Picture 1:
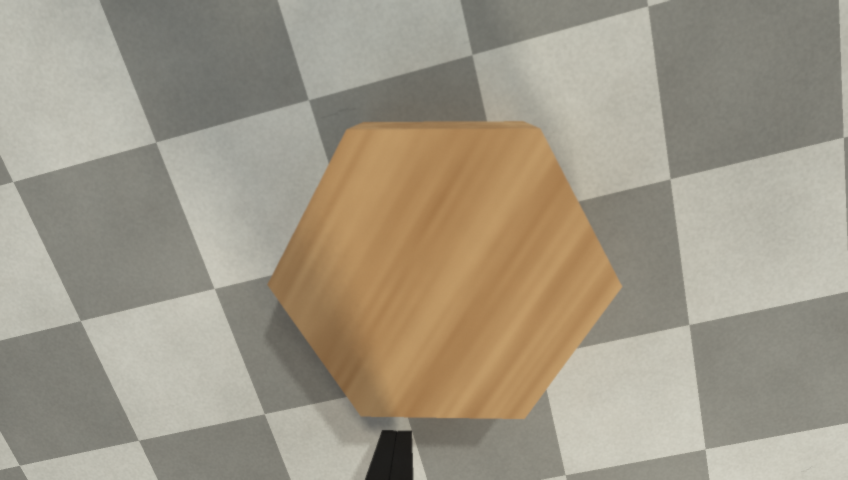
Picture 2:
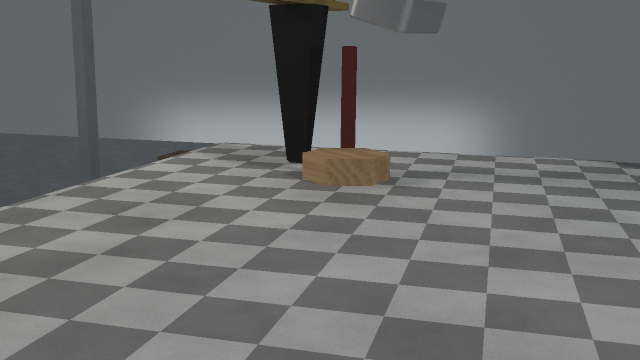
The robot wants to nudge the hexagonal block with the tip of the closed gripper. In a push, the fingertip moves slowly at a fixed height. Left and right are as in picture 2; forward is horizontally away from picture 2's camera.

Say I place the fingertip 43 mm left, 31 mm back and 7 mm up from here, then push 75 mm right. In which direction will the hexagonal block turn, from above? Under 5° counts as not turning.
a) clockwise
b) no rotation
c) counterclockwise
b
